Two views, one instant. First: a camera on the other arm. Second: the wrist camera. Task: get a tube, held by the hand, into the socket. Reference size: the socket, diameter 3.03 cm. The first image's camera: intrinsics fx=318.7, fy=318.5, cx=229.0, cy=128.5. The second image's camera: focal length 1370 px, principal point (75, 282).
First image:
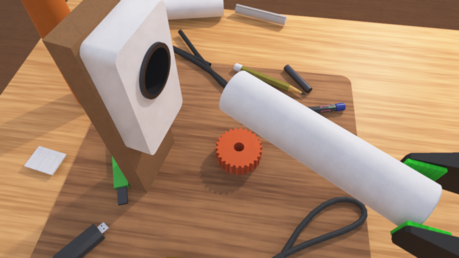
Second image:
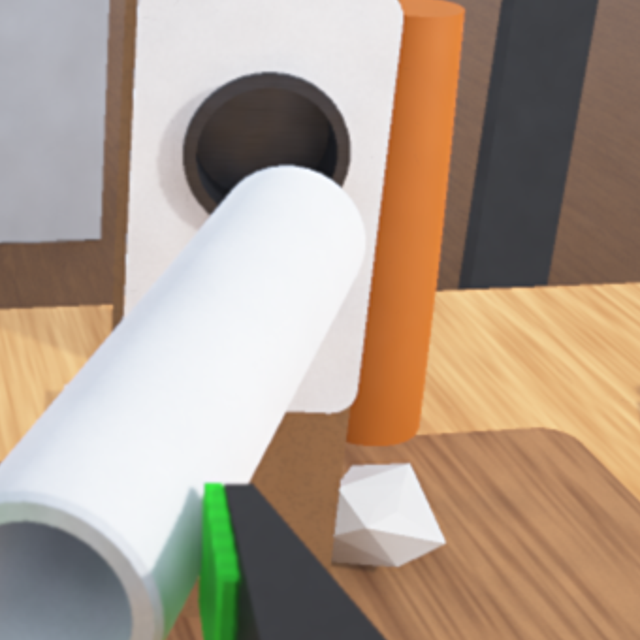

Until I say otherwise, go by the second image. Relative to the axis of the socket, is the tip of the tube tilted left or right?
Right

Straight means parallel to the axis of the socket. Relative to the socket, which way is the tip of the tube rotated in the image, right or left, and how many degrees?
Right, 18 degrees

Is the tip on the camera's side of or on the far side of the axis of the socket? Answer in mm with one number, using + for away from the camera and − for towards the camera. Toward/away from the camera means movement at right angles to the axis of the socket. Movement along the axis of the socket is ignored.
-1

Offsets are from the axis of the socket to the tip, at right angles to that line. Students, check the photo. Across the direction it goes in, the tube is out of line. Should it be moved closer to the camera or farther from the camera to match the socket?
Farther
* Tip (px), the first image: (233, 91)
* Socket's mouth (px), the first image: (157, 71)
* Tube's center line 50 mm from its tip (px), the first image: (306, 136)
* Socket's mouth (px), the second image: (266, 156)
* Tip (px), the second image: (290, 237)
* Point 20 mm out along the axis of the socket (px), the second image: (274, 187)
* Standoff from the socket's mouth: 50 mm
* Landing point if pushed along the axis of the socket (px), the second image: (267, 151)
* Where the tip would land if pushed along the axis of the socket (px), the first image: (157, 70)
